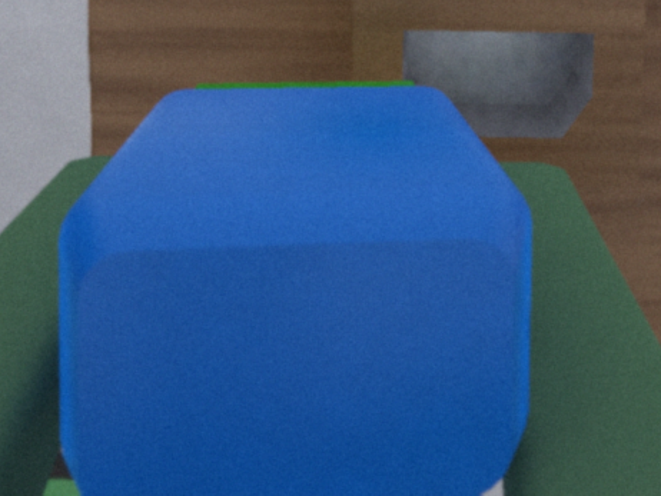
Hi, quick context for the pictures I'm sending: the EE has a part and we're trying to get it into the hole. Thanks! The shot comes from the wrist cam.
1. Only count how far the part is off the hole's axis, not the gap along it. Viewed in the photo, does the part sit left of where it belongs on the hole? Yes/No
Yes

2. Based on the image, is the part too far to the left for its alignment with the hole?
Yes

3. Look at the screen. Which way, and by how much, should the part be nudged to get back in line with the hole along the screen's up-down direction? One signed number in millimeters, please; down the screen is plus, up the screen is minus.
-2.6 mm

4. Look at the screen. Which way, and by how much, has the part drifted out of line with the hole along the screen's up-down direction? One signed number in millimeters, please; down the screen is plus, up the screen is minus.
+2.6 mm

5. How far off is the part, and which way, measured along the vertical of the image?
2.6 mm toward the bottom

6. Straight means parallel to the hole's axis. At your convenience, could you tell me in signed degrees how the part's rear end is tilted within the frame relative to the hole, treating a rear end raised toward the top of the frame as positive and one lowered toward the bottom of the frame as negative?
+3°

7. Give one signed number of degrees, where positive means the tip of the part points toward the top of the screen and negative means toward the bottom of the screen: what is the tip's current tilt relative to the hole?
-3

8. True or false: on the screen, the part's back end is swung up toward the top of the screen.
True

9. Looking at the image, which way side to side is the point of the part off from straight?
Left
